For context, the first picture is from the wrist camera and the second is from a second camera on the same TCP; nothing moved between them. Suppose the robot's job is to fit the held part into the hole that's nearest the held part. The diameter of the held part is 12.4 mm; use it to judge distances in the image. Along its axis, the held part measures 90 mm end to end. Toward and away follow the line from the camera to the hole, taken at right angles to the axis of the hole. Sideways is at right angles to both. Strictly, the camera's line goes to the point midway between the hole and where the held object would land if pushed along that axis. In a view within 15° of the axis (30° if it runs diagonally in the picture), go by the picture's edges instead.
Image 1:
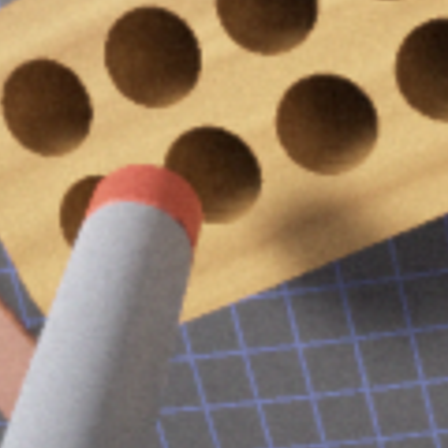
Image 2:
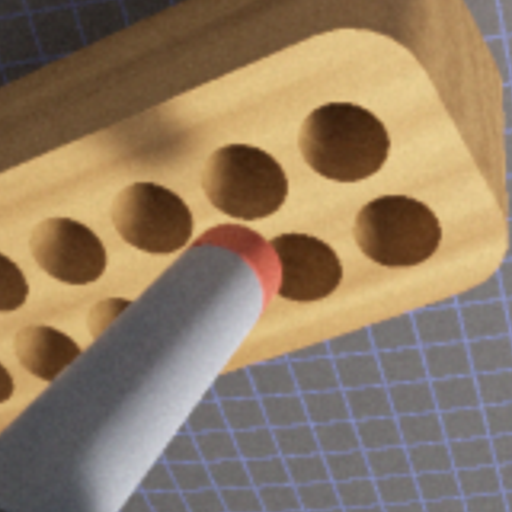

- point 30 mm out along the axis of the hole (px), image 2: (198,311)
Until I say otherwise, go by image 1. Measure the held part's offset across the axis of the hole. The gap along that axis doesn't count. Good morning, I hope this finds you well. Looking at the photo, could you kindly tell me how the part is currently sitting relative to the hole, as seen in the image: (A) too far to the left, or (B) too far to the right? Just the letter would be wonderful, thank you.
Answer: A
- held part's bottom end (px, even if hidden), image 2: (237,265)
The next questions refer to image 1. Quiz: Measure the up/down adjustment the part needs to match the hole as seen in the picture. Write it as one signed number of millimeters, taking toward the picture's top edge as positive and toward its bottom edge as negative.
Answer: -1 mm
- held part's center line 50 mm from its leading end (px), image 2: (67,462)
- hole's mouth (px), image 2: (243,182)
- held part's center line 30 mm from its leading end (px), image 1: (98,375)
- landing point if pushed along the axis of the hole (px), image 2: (261,192)
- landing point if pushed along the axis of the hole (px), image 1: (192,163)
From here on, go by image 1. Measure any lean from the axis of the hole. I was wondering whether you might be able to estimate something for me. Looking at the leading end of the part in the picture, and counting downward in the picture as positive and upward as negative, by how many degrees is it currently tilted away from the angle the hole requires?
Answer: -13°
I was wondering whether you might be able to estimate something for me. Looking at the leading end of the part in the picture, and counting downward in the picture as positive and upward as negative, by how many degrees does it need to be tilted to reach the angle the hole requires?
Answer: +13°
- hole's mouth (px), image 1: (212,175)
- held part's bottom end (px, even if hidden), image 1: (149,207)
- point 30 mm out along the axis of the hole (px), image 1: (137,257)
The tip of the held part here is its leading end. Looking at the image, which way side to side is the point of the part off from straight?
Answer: Left
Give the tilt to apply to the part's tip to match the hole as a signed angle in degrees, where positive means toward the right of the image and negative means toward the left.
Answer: +7°
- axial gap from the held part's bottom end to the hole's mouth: 18 mm
